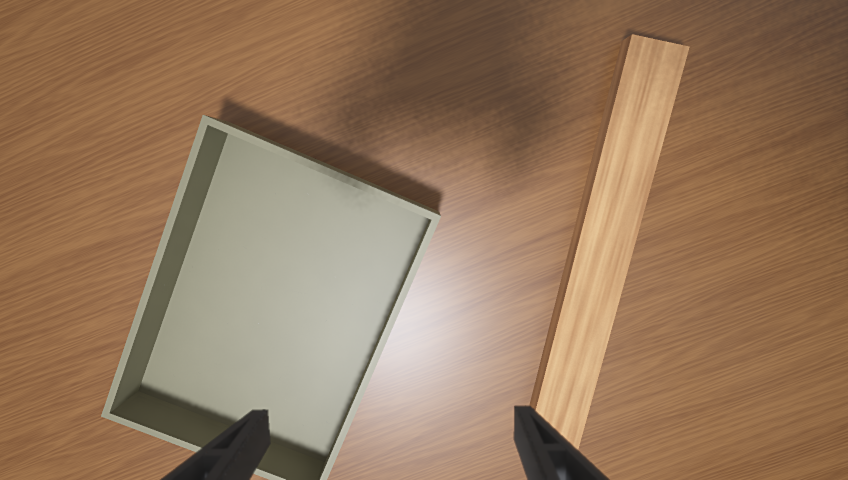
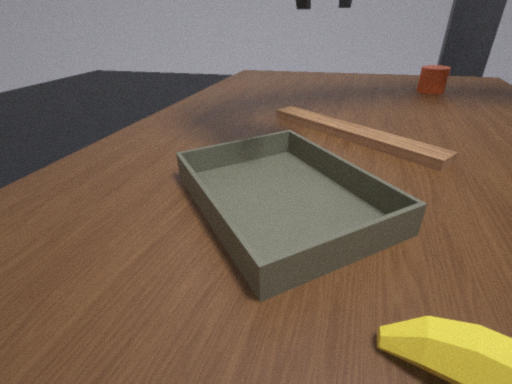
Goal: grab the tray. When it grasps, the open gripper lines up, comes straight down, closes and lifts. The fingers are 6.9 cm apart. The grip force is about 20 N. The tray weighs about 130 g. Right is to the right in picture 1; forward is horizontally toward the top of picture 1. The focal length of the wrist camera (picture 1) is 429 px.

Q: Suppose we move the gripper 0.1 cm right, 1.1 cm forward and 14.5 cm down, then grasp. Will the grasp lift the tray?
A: Yes.

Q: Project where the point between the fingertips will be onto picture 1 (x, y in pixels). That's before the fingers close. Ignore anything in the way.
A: [411, 271]
